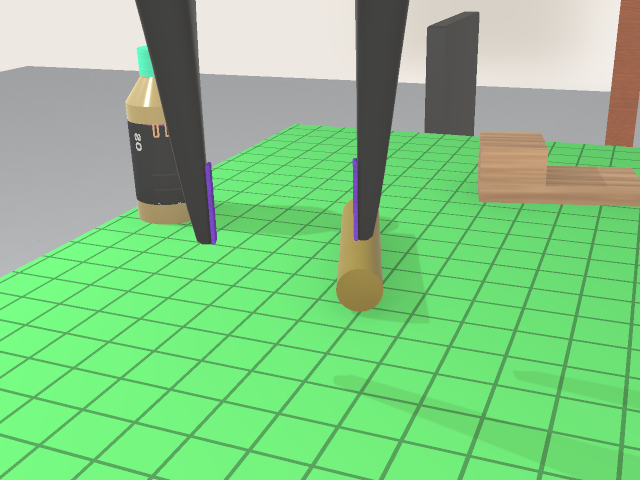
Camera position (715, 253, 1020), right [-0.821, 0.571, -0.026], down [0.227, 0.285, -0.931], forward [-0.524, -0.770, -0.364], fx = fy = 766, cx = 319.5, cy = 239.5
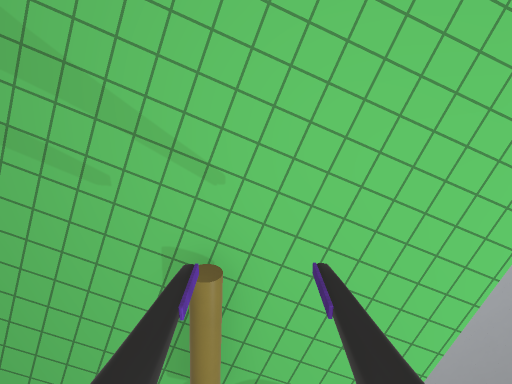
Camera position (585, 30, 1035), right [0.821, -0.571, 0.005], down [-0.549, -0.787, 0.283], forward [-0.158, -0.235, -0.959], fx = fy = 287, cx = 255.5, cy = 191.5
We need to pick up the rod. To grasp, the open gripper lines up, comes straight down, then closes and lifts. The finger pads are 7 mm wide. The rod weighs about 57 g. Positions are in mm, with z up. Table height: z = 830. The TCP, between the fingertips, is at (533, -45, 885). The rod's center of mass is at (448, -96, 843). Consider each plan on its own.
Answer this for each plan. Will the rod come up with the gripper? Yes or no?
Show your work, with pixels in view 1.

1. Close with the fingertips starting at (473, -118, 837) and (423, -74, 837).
Open fingertips: (306, 255) and (414, 257)
Their height above the table: 7 mm
Way in: clear.
The fingers overlap it by 18 mm from their tips.
Width at the pads: 25 mm
Once gripped, the pads press on it head-on.
Weight: about 57 g
Center of mass: (360, 248), 0 mm horizontally from the middle of where it's gripped
The pads can hold that.
Answer: Yes

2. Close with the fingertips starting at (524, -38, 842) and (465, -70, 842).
Open fingertips: (311, 317) and (364, 268)
Their height above the table: 12 mm
Way in: a finger hits the rod at (359, 247).
Answer: No

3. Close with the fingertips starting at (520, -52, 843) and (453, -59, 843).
Open fingertips: (303, 304) and (391, 268)
Their height above the table: 13 mm
Way in: clear.
The fingers overlap it by 13 mm from their tips.
They meet a corner or a slope.
That's too steep for friction to hold.
Answer: No

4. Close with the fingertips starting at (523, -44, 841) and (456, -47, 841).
Open fingertips: (305, 314) and (401, 279)
Their height above the table: 11 mm
Way in: clear.
The fingers overlap it by 14 mm from their tips.
They only catch its edge, so the first finger pushes it aside.
Answer: No

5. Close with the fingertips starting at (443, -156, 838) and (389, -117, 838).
Open fingertips: (311, 227) and (409, 225)
Their height above the table: 8 mm
Way in: clear.
The fingers overlap it by 18 mm from their tips.
Width at the pads: 25 mm
Once gripped, the pads press on it head-on.
Weight: about 57 g
Center of mass: (360, 248), 52 mm horizontally from the middle of where it's gripped
The pads can hold that.
Answer: Yes
